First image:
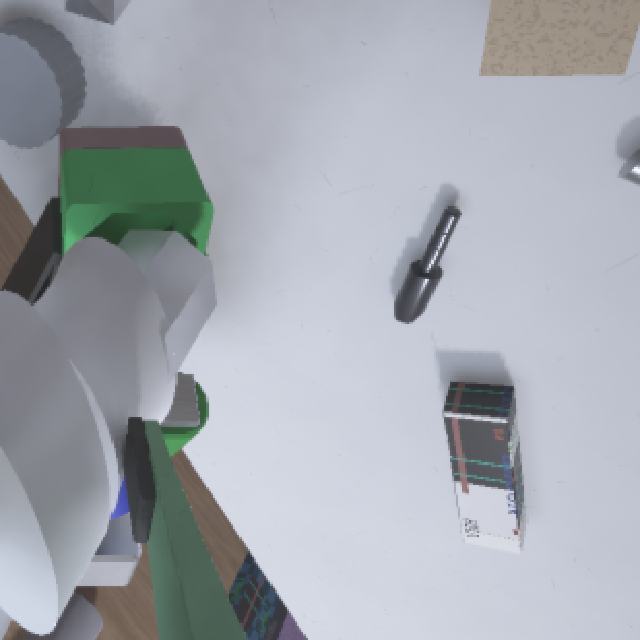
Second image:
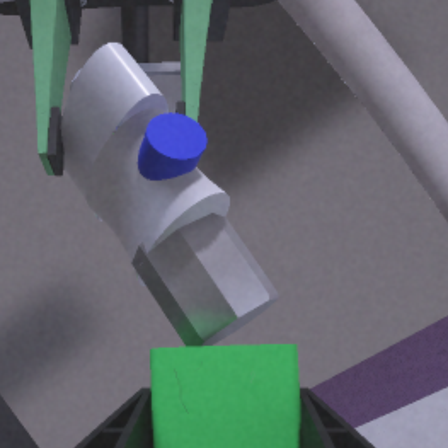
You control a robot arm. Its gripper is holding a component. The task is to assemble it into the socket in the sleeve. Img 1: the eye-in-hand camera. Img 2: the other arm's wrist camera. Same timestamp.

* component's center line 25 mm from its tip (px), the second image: [182, 245]
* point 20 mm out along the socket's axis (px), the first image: [146, 319]
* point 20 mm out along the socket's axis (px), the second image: [214, 275]
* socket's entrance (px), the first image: [134, 263]
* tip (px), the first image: [162, 277]

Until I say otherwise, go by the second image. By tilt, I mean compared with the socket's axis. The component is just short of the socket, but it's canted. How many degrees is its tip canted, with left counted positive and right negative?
-30.6°
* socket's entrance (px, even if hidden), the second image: [217, 354]
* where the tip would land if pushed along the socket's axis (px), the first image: [157, 257]
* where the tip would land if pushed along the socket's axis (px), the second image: [237, 354]

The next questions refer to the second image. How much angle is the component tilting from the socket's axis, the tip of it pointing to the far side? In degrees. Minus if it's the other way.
2.6

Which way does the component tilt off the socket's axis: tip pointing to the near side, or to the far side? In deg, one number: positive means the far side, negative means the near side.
2.6
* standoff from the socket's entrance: 7 mm

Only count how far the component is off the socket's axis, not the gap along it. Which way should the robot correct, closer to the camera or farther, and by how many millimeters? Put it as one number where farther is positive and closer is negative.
-2 mm
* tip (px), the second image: [236, 325]

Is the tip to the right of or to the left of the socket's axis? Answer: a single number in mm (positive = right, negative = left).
5

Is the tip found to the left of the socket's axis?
no

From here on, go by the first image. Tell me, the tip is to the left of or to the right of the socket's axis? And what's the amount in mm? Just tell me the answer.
5 mm right

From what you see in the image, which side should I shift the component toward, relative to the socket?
The left
